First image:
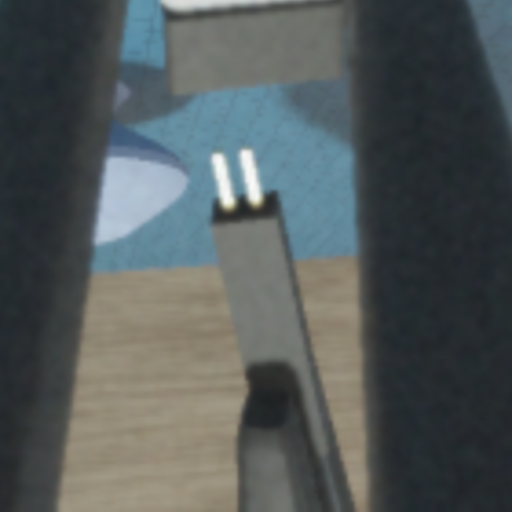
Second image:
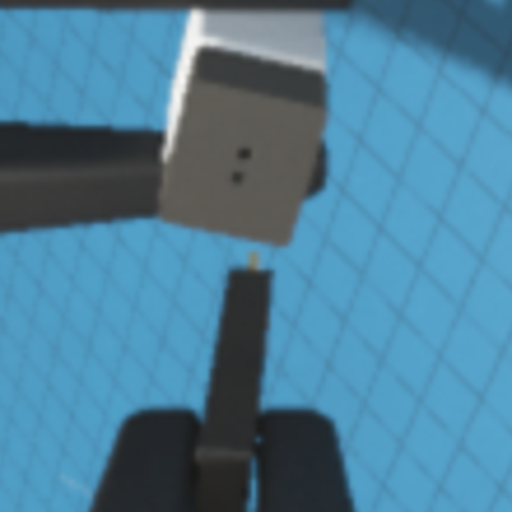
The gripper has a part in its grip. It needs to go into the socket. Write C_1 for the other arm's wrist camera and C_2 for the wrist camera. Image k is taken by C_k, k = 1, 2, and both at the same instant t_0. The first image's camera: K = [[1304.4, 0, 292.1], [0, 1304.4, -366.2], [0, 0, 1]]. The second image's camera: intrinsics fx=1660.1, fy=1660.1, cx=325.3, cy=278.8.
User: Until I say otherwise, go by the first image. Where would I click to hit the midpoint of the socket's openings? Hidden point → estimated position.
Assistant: (250, 40)
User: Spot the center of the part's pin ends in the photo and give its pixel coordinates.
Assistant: (231, 150)
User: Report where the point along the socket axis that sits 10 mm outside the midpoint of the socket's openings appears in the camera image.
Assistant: (253, 136)
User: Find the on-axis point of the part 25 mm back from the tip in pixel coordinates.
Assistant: (281, 372)
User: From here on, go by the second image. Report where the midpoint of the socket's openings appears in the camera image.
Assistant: (242, 167)
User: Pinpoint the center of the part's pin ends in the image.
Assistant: (253, 270)
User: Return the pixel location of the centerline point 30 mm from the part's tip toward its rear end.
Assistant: (225, 463)
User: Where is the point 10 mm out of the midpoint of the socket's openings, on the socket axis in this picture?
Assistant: (239, 229)
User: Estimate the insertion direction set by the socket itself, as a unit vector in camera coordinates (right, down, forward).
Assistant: [-0.02, -0.57, 0.82]
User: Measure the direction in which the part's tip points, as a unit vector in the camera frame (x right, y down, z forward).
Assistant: [0.02, -0.42, 0.91]
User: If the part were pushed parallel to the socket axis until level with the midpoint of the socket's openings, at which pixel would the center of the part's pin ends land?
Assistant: (255, 189)
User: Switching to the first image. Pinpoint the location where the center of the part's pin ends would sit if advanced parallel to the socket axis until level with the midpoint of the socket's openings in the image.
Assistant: (226, 31)
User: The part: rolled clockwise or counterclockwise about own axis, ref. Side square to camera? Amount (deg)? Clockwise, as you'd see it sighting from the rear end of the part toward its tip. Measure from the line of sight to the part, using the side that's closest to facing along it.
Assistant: Unclear from this view: somewhere between 14° clockwise and 22° counterclockwise. I'd look again from closer, or from another side.
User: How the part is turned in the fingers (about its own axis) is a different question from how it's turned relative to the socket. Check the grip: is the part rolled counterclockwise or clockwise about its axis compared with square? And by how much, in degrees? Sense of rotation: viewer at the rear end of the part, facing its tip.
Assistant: Hard to tell from this view: probably between 29° clockwise and 0°. I'd look again from closer, or from another side.
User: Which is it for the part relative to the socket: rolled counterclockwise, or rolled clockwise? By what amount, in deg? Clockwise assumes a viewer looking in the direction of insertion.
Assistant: Can't tell exactly from this view: probably between 10° clockwise and 19° counterclockwise. I'd look again from closer, or from another side.
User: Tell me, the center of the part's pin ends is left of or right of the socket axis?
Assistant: left
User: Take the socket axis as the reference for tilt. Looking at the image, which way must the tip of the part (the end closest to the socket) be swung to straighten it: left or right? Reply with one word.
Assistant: right
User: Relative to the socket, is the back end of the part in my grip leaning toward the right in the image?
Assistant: Yes
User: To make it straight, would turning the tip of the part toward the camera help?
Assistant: Yes
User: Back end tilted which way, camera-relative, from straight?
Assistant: Toward the camera.
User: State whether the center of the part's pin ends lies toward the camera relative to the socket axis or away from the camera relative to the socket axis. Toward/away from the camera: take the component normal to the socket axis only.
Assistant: away
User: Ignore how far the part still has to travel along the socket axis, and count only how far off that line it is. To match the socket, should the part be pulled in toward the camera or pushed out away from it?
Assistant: Pulled in
